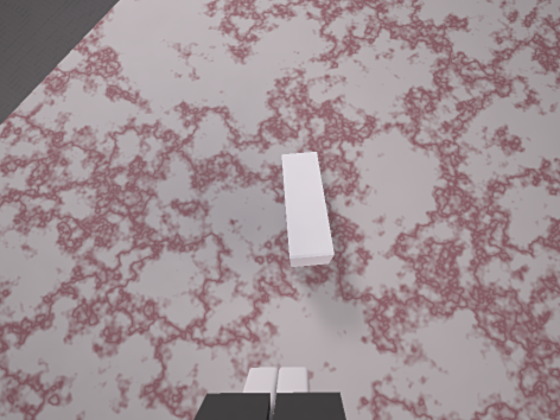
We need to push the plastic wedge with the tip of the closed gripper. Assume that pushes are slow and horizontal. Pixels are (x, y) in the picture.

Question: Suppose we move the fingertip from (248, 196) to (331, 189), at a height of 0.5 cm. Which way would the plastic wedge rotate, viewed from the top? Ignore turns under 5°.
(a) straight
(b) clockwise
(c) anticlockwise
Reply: b
